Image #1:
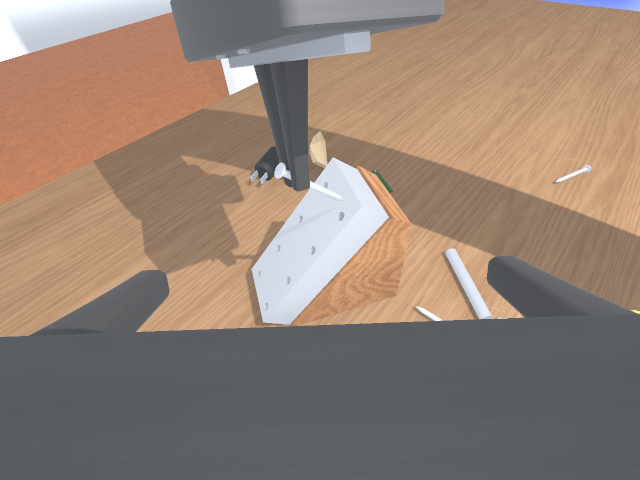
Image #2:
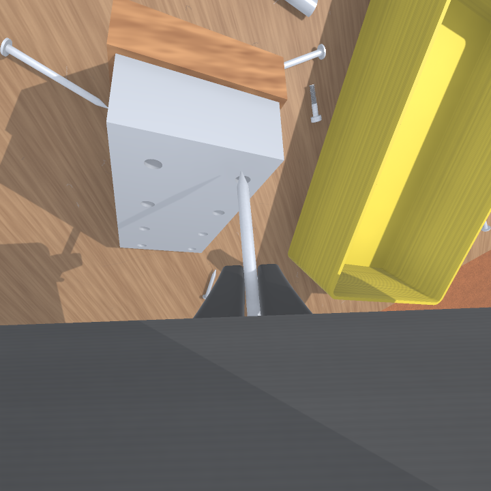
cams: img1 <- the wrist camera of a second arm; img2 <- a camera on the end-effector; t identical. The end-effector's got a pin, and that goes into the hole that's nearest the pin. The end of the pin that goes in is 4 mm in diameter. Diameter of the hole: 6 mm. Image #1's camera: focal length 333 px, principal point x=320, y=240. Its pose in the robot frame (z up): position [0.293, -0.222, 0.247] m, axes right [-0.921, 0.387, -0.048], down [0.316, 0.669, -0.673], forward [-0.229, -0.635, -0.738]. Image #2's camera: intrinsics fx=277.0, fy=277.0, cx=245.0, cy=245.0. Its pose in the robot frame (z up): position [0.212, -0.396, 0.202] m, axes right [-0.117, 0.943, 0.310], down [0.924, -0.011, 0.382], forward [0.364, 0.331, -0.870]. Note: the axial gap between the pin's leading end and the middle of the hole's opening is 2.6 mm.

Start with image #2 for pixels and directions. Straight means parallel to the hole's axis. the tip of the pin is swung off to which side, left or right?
left
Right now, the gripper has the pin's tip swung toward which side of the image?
Left
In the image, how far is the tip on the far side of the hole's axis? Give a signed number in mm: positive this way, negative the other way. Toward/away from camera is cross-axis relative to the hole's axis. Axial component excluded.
-10.0
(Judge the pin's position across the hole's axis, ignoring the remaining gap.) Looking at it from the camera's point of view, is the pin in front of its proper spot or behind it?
front
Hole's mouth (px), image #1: x=341, y=216
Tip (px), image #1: x=344, y=200
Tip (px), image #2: x=241, y=171
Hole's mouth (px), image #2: x=242, y=179
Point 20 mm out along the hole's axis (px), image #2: x=244, y=228
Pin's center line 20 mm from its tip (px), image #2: x=246, y=224
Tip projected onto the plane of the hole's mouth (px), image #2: x=241, y=165
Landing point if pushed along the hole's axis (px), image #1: x=347, y=201
